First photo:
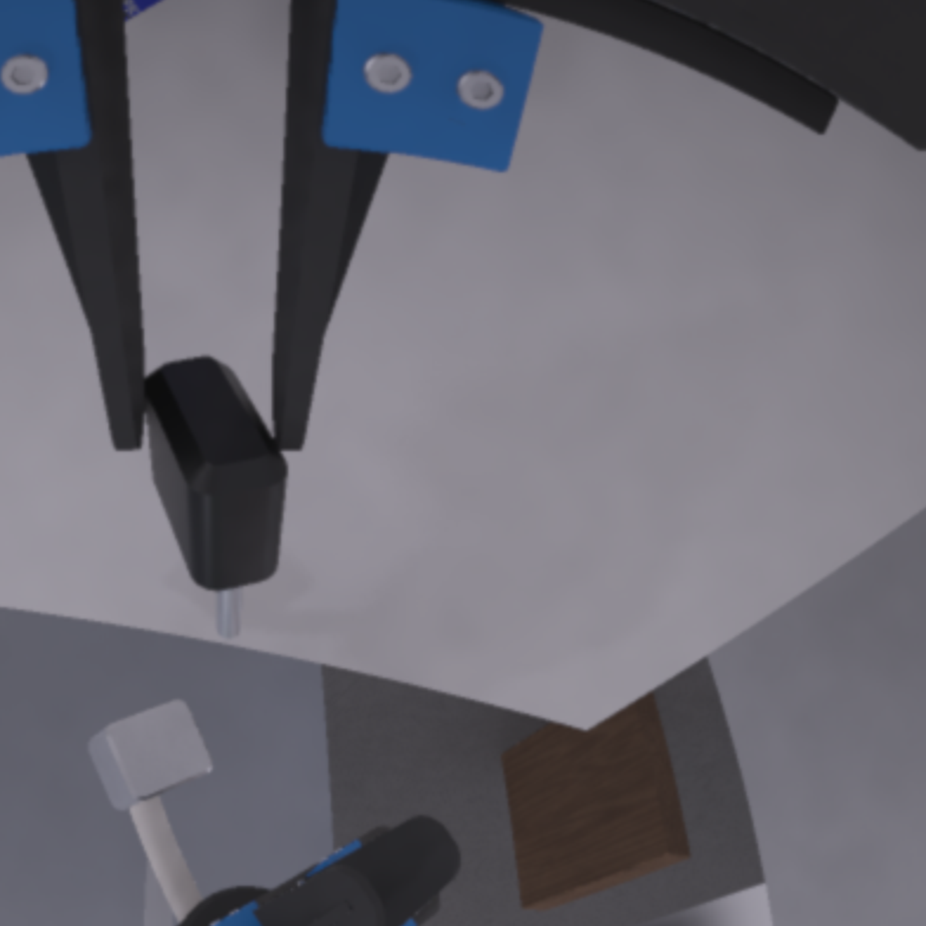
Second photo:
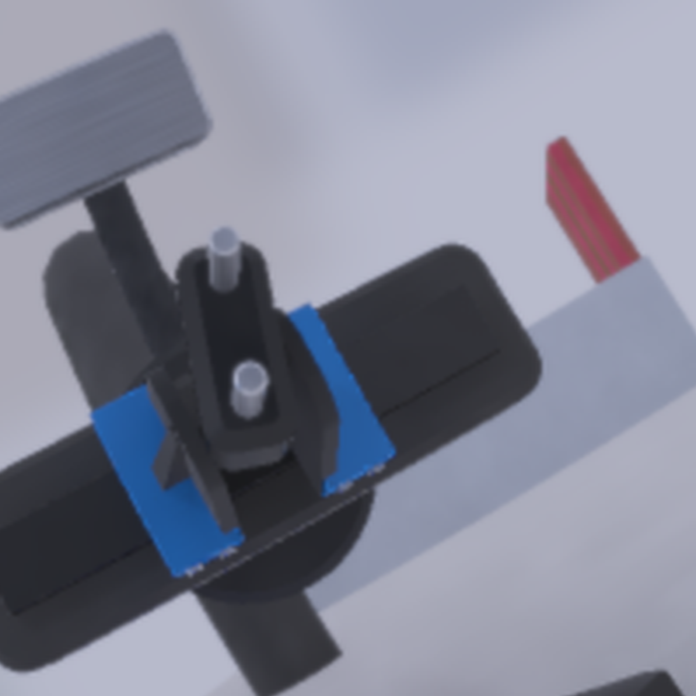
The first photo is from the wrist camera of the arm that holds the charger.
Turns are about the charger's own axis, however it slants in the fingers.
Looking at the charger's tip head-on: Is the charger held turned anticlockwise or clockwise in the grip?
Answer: clockwise
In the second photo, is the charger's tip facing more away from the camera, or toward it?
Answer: toward
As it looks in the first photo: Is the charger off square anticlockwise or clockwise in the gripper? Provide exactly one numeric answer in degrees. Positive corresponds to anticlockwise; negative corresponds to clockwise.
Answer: 17
